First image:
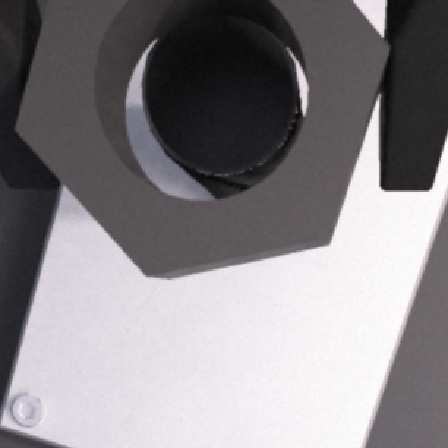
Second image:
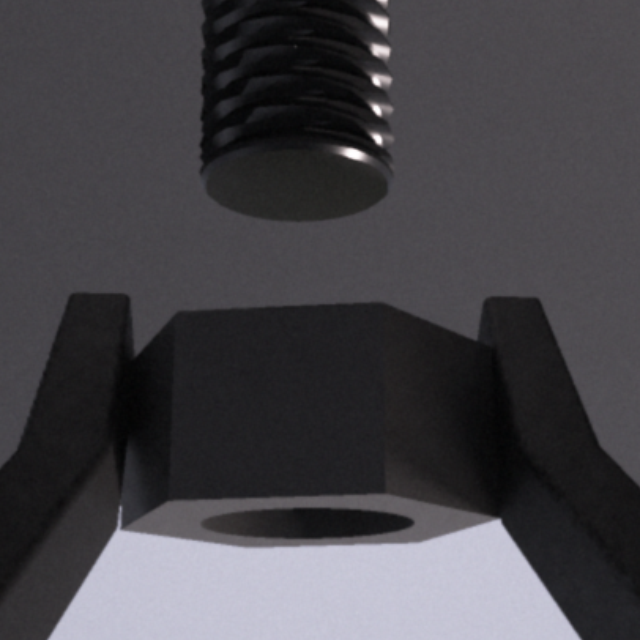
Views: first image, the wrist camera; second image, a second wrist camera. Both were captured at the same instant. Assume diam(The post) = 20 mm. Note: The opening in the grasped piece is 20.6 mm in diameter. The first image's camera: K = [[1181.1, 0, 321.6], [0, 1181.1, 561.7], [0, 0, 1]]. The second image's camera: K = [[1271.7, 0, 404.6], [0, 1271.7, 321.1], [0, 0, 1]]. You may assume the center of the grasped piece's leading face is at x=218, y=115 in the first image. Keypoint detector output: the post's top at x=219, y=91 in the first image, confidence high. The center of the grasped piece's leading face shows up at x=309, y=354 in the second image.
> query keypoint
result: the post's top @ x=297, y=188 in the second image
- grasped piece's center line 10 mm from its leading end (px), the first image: x=208, y=100
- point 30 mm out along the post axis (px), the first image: x=192, y=39
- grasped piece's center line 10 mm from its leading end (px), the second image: x=308, y=452
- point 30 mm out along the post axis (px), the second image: x=298, y=486
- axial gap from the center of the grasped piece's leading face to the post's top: 15.8 mm
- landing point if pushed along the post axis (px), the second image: x=308, y=207
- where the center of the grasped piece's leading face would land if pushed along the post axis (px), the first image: x=230, y=134

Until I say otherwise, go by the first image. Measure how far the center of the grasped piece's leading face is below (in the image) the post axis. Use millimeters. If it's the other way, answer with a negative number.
5.0

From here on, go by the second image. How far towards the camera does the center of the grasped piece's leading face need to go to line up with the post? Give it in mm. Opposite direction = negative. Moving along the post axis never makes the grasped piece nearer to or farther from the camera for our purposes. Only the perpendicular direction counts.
5.0

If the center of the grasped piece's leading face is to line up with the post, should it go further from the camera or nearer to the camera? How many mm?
5.0 mm nearer
